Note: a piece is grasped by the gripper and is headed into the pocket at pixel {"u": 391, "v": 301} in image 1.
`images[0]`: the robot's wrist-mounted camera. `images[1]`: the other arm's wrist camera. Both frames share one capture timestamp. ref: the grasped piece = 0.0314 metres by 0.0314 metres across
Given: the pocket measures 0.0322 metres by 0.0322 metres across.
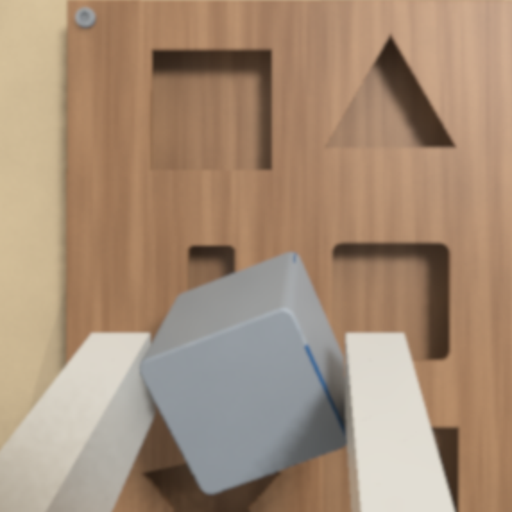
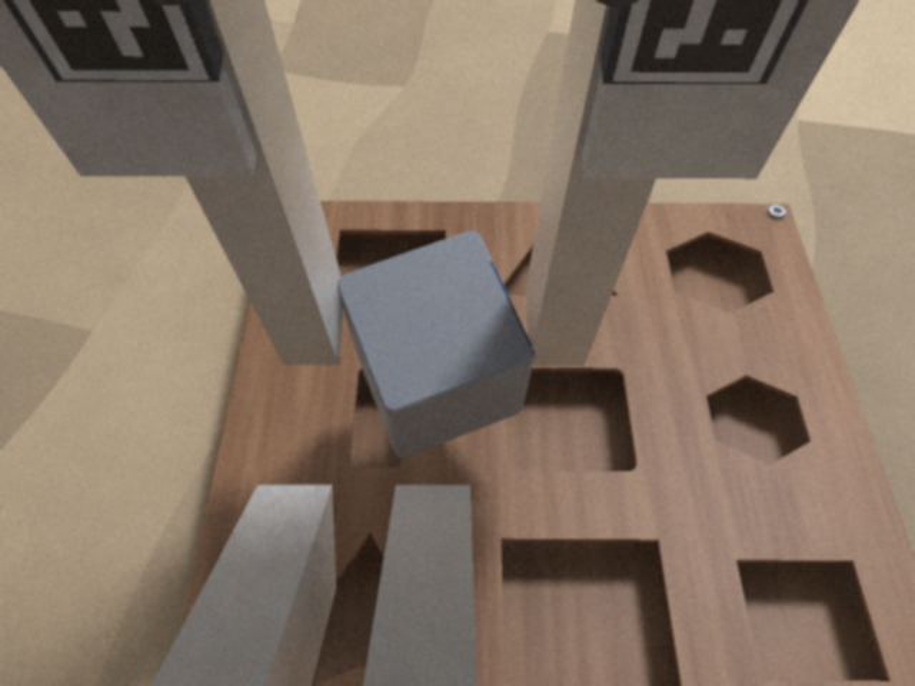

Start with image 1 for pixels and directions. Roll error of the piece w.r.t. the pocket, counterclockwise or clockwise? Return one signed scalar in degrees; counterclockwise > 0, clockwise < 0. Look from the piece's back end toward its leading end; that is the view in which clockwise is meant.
+22
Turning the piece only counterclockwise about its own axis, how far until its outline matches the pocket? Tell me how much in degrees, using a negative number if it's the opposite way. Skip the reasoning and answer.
-22
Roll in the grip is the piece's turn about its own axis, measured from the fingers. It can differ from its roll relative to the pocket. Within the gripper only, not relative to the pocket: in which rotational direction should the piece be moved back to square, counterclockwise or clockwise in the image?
Clockwise
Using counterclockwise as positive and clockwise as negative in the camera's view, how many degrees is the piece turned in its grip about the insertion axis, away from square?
+22°
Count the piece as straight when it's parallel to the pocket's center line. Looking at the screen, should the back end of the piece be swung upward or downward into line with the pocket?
upward
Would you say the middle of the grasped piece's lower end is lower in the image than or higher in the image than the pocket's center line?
Lower
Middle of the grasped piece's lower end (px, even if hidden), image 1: [261, 330]
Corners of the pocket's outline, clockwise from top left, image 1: [332, 242], [449, 242], [450, 360], [332, 361]
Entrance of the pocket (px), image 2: [568, 417]
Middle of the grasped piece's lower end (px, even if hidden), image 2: [437, 376]
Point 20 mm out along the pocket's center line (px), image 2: [577, 370]
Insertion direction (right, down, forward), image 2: [-0.01, 0.63, 0.78]
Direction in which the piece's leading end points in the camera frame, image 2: [0.00, 0.39, 0.92]
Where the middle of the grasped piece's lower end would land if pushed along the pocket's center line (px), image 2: [438, 429]
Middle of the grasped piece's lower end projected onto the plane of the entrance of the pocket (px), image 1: [268, 317]
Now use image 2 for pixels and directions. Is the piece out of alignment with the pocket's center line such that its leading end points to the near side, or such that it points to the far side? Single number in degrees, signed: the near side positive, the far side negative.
-16
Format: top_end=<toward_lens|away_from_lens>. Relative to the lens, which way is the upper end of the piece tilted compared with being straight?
top_end=toward_lens
